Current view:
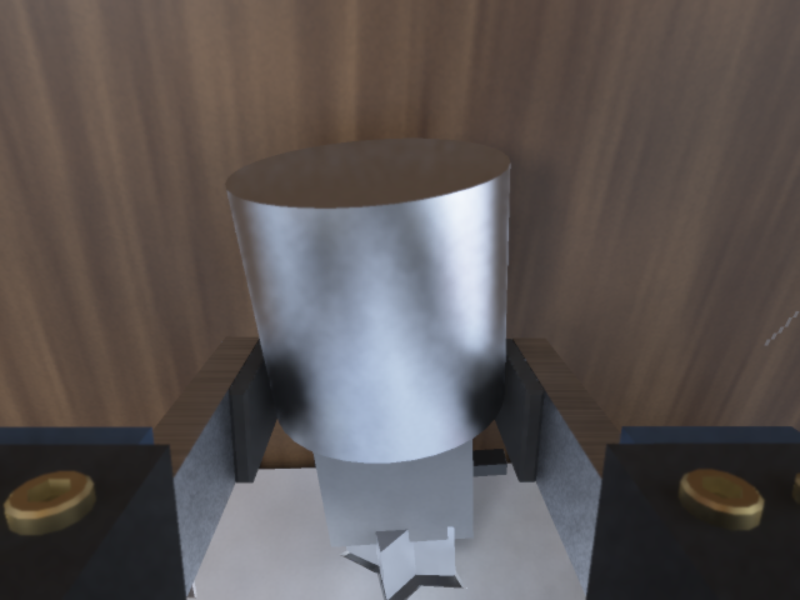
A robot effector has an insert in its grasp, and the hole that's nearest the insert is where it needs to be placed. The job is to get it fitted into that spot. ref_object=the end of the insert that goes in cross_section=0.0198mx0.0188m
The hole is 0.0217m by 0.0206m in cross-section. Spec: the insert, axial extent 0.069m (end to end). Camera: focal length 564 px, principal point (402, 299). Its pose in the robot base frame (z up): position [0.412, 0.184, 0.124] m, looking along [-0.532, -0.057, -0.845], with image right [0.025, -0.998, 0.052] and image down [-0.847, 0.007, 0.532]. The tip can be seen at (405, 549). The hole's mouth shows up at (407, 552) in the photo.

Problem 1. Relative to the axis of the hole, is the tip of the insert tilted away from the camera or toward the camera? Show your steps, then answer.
If it were straight, the insert would be seen about 34° from end-on
It's seen about 38° from end-on
Its back end leans 38 - 34 = 4° away from the camera, so its tip points toward the camera
So: toward
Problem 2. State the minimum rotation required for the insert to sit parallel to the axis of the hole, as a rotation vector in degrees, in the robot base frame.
[0, -4, -5]
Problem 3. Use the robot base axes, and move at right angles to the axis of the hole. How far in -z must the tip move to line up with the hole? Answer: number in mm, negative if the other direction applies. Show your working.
Move right ≈ 0.4 mm, along [0.00, -1.00, 0.10]
Move away from the camera ≈ 0.9 mm, along [0.00, -0.10, -1.00]
z: 0.4 × 0.1 + 0.9 × -1.0 = -0.9 mm
So: 0.9
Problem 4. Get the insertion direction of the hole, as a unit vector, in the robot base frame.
[-1.00, 0.00, 0.00]
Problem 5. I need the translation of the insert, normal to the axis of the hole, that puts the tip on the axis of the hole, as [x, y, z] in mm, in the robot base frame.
[0.0, -0.5, -0.9]
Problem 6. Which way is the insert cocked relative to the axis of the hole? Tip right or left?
right
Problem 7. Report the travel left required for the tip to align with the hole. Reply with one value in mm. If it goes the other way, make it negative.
-0.4
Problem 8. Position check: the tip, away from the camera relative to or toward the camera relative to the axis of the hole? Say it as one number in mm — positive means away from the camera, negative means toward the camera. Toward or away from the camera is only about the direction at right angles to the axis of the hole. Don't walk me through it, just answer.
-0.9
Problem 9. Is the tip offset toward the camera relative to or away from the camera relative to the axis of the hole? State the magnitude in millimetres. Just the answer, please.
toward, 0.9 mm
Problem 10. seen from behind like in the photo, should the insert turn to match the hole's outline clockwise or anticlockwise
anticlockwise
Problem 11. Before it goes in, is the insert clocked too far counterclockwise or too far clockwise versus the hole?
clockwise
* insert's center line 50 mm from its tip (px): (381, 305)
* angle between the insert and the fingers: 78°
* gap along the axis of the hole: 2.4 mm
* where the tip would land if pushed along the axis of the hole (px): (404, 557)
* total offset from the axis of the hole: 1.0 mm
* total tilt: 6°
